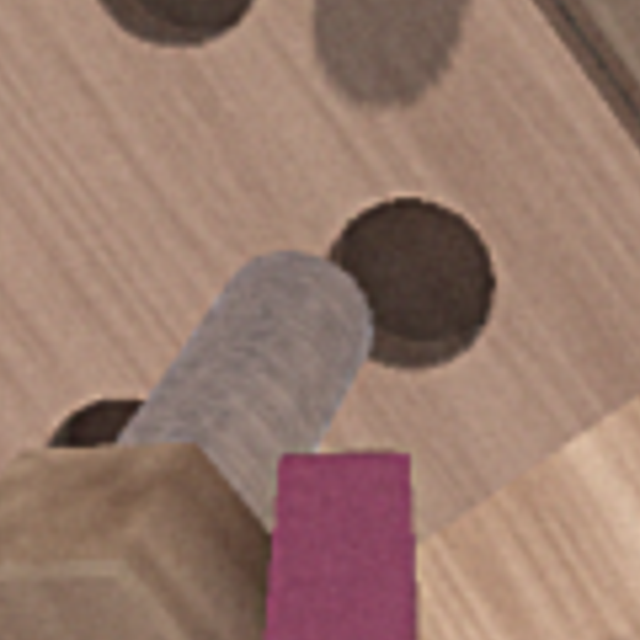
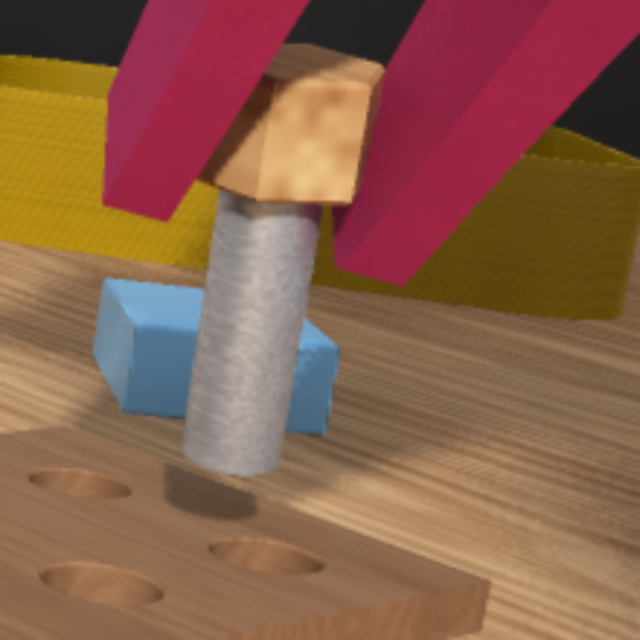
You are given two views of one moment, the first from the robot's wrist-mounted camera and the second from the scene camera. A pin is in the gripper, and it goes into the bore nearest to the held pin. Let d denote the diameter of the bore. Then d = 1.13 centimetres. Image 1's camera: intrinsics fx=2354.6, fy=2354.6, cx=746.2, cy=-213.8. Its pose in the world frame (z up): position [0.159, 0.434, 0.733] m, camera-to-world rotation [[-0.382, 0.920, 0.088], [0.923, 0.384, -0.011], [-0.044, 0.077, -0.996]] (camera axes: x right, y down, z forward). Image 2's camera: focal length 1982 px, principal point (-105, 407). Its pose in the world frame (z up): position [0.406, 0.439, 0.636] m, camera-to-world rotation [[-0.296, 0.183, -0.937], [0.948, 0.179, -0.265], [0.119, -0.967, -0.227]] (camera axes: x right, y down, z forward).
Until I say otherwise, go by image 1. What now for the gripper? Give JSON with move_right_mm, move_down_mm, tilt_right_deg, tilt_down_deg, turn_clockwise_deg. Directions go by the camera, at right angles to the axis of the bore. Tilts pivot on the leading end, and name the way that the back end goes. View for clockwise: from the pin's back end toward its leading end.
{"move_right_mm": 5.2, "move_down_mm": 0.3, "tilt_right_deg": 3, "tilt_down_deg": -10, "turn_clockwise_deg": 0}

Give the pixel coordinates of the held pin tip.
(295, 323)

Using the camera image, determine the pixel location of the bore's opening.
(409, 282)

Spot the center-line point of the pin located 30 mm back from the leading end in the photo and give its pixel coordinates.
(125, 601)

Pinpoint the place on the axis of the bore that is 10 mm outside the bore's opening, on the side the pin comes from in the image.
(378, 329)

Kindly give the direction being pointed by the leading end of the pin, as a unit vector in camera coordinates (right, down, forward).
[0.10, -0.24, 0.97]

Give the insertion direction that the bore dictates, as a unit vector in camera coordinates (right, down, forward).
[0.04, -0.08, 1.00]

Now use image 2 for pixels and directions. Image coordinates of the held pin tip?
(230, 454)

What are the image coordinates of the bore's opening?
(265, 555)

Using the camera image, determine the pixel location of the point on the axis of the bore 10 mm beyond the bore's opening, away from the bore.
(282, 459)

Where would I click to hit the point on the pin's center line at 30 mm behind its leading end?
(276, 161)

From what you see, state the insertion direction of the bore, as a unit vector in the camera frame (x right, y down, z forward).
[-0.12, 0.97, 0.23]

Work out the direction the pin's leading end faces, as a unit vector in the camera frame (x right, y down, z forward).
[-0.08, 0.92, 0.39]

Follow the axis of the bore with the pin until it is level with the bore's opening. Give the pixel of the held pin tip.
(214, 549)

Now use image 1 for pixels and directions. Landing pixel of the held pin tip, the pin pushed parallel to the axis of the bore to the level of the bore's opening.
(330, 277)
